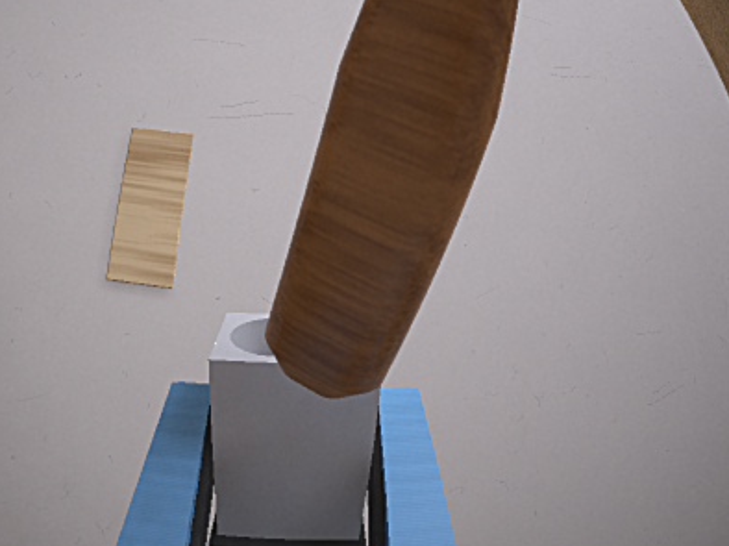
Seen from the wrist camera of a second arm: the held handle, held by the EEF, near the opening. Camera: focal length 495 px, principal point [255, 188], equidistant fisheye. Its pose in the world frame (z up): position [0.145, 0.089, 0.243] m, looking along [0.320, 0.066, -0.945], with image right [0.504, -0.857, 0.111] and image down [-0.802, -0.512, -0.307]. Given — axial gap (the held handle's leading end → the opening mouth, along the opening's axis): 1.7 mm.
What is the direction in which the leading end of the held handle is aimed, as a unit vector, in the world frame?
[-0.69, -0.25, -0.68]
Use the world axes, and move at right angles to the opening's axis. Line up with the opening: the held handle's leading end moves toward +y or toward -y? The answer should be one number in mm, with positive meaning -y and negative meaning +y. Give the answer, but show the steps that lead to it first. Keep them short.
Move to the right ≈ -2.8 mm, along [0.45, -0.87, 0.21]
Move further from the camera ≈ 15.3 mm, along [0.48, 0.04, -0.88]
y: -2.8 × -0.87 + 15.3 × 0.04 = 3.0 mm
=> -3.0
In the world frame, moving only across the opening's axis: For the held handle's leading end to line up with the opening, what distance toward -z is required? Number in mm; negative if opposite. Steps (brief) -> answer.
Move to the right ≈ -2.8 mm, along [0.45, -0.87, 0.21]
Move further from the camera ≈ 15.3 mm, along [0.48, 0.04, -0.88]
z: -2.8 × 0.21 + 15.3 × -0.88 = -14.1 mm
=> +14.1
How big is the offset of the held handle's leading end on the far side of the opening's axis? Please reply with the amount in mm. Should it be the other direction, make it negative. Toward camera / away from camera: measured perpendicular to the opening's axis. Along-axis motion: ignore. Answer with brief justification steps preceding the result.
Leading end at [315, 374], opening at [296, 336]
Gap along the axis ≈ 1.7 mm
Pushed straight in, it lands at [314, 386]
Its miss has a component of 49.7 px nearer to the camera
Scale that way ≈ 3.25 px/mm
Offset = 49.7 / 3.25 = 15.3 mm
=> -15.3
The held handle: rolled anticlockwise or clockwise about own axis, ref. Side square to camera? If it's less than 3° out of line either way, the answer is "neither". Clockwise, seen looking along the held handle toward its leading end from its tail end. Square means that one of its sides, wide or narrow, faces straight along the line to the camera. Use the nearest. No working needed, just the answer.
clockwise
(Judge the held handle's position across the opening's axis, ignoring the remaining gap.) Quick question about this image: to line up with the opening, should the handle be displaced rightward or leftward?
It should be displaced leftward.
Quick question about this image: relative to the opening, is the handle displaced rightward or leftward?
It's displaced rightward.
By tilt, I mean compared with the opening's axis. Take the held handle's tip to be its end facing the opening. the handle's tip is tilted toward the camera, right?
no
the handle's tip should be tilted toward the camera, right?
yes
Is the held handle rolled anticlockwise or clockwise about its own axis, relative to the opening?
clockwise
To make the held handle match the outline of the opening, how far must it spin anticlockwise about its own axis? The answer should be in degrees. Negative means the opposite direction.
+26
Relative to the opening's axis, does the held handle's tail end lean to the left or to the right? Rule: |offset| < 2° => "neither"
right
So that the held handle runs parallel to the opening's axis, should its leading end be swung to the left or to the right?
right
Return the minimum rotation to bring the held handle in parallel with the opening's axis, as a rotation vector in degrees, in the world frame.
[-14, 13, 9]
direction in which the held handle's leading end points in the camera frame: [-0.21, 0.89, 0.40]
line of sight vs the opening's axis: 65°
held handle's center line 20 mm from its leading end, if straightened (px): [321, 216]
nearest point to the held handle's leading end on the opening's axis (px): [297, 326]
